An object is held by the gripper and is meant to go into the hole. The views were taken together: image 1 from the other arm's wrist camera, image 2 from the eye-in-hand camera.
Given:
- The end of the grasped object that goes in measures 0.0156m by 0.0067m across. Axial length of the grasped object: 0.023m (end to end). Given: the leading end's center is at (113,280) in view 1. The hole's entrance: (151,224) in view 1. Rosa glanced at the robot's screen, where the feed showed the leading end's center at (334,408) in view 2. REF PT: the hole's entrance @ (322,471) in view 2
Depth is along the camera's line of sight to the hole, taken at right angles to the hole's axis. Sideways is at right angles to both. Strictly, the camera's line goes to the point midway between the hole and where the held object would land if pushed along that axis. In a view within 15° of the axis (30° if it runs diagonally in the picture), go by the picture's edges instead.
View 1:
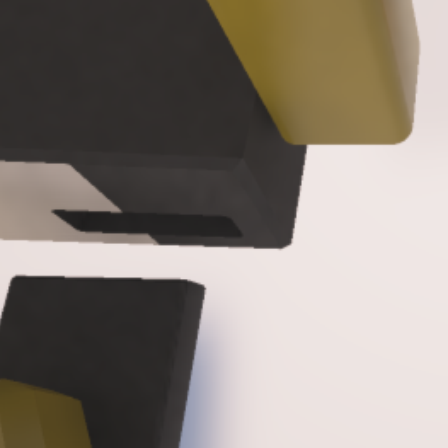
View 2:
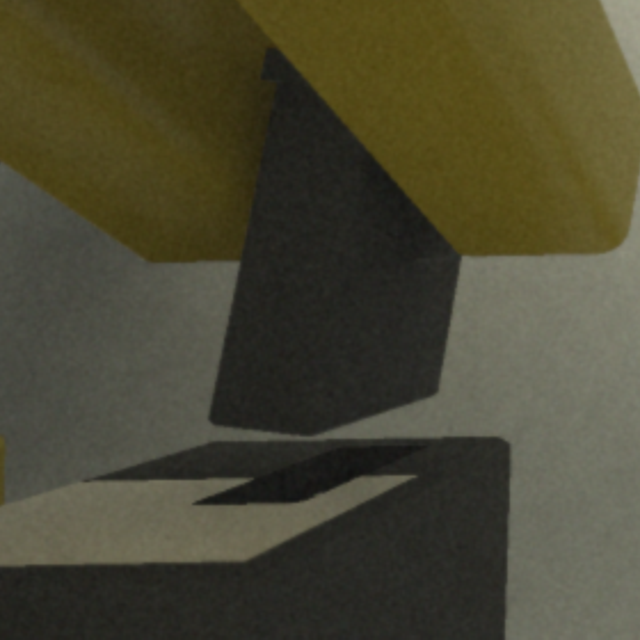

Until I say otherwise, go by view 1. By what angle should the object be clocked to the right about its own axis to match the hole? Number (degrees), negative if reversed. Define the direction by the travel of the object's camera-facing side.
0.0

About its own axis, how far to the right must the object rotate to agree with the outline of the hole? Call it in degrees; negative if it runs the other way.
0.0

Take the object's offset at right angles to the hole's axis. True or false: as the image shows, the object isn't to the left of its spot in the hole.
False

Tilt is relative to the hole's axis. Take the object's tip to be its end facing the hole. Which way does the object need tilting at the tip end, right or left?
Right

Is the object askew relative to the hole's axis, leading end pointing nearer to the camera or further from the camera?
Nearer

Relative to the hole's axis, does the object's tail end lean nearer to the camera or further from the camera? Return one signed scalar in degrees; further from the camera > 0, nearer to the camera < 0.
+7.0

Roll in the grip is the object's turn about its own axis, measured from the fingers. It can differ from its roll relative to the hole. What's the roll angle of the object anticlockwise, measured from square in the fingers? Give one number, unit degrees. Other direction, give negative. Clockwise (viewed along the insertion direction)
0.0

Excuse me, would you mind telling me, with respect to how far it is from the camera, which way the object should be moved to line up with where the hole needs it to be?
Nearer the camera

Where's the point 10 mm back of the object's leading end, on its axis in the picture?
(88,396)

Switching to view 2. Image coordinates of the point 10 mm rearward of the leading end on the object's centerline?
(363,258)

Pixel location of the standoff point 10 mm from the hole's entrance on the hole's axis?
(330,325)

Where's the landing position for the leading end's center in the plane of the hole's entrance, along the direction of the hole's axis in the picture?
(330,482)

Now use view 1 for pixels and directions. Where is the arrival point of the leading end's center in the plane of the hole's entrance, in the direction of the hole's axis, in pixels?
(127,230)
